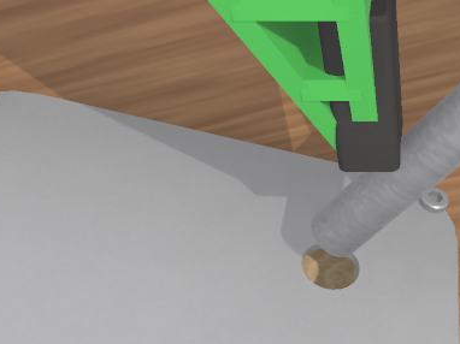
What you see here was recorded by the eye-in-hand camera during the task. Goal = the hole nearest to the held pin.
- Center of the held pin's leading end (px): (333, 234)
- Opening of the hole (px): (330, 265)
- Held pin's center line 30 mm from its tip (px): (452, 132)
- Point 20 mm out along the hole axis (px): (356, 190)
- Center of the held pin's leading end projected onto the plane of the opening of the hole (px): (323, 264)
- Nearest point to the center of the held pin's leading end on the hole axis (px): (341, 235)
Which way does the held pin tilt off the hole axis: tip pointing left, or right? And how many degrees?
Left, 23°
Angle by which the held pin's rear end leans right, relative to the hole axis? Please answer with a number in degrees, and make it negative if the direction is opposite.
23
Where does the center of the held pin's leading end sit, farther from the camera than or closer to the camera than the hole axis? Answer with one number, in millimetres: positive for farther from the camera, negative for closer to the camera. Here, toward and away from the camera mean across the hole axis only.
0
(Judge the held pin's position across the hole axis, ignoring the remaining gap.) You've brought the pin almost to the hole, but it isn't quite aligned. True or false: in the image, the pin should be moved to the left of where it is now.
False
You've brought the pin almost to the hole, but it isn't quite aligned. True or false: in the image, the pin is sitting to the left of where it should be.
True
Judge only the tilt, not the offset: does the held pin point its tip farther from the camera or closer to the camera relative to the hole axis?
Closer
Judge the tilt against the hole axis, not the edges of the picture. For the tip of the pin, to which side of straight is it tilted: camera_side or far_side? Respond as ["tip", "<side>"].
["tip", "camera_side"]
